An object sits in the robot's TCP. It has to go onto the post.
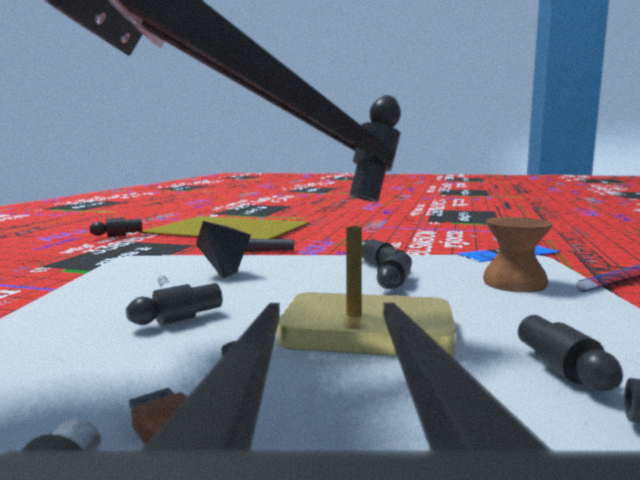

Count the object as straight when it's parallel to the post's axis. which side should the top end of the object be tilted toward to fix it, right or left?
left
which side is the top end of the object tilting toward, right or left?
right
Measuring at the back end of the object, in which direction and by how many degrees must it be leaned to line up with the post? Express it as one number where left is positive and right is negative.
+14°
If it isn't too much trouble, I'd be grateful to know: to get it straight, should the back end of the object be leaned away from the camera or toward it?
Toward
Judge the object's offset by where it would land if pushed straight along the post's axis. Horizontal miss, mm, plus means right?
4.3 mm
